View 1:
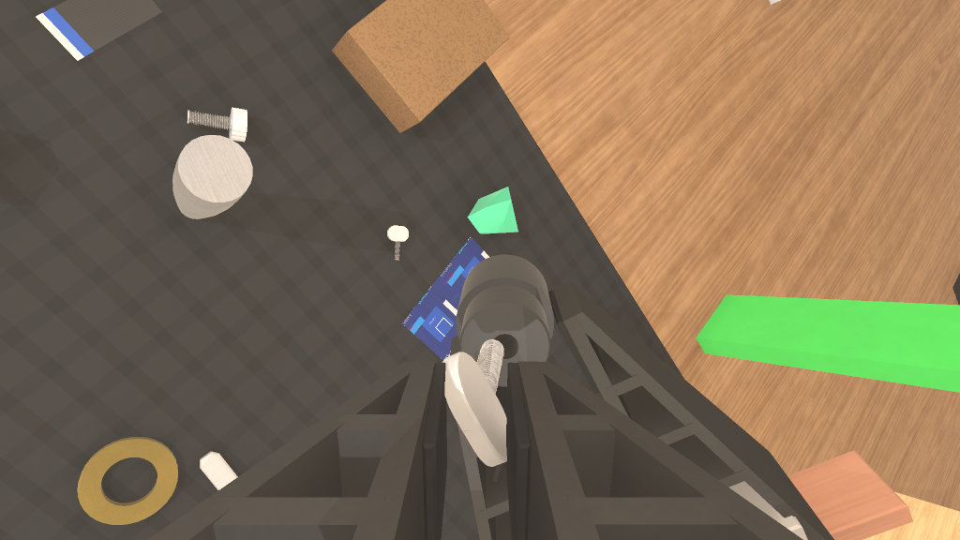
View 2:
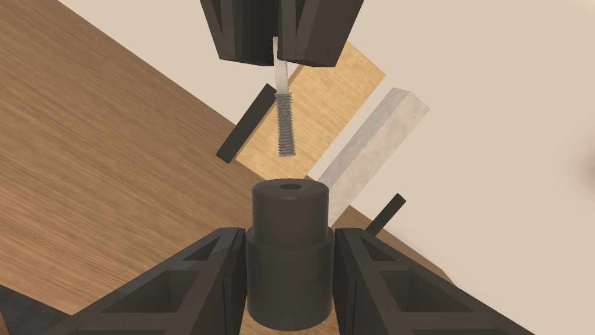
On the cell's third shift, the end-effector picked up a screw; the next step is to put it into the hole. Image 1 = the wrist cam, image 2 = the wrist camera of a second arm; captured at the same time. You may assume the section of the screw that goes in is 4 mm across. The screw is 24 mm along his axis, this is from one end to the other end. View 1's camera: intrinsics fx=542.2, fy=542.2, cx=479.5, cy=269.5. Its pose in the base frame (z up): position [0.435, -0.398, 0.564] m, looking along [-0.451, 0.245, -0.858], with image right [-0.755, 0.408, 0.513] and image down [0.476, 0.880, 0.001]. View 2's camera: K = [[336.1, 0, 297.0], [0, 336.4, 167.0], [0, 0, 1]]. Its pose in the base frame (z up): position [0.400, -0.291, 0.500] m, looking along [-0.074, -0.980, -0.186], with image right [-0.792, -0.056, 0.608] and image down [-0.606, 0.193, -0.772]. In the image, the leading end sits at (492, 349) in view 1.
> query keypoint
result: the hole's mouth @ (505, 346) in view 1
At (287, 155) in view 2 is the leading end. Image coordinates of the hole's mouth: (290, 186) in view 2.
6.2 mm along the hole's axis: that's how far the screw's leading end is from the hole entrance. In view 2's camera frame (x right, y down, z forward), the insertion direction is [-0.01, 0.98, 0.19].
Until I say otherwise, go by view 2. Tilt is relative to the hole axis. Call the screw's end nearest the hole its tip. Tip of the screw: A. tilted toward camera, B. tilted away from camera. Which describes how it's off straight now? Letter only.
A
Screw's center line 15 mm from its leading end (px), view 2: (282, 85)
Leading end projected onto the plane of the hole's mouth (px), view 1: (493, 335)
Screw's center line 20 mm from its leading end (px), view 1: (477, 412)
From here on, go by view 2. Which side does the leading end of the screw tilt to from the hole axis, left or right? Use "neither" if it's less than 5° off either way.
neither
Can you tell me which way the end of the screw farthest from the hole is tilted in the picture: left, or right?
Left
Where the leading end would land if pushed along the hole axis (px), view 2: (287, 183)
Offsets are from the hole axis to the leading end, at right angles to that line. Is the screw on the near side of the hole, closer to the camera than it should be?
No
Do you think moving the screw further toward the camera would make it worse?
No
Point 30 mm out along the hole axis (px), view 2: (291, 38)
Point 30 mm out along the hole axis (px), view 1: (505, 446)
